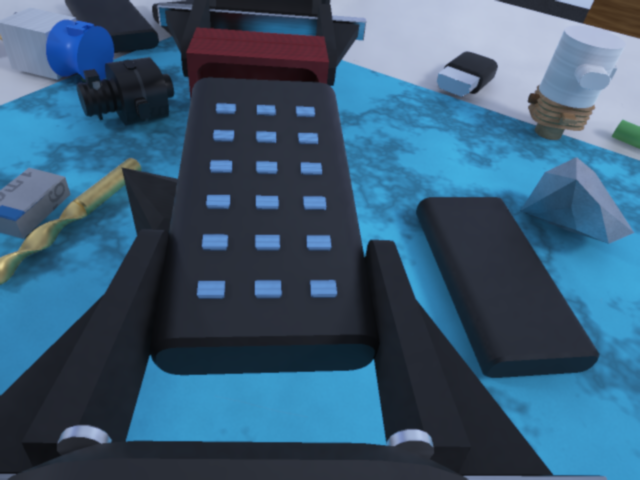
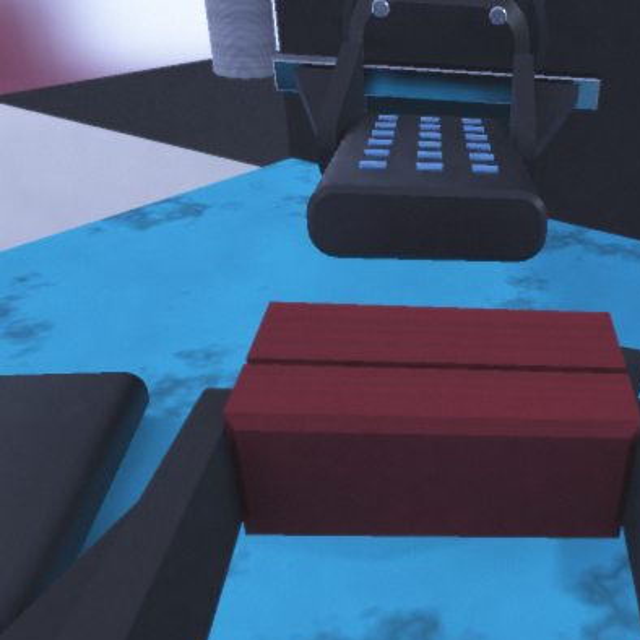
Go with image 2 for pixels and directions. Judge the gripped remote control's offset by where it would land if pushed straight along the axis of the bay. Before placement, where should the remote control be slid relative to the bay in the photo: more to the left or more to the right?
It should be slid more to the right.
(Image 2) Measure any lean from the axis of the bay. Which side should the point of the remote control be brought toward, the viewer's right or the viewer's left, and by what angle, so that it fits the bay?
The viewer's left, 2°
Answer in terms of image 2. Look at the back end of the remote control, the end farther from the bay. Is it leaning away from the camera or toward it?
Away
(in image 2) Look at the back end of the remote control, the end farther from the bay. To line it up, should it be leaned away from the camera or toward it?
Toward it
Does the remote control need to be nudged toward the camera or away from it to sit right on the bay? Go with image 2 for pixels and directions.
Away from it
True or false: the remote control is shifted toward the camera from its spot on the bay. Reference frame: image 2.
True
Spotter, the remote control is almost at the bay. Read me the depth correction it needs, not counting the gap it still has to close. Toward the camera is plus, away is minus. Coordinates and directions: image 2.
-9.2 mm
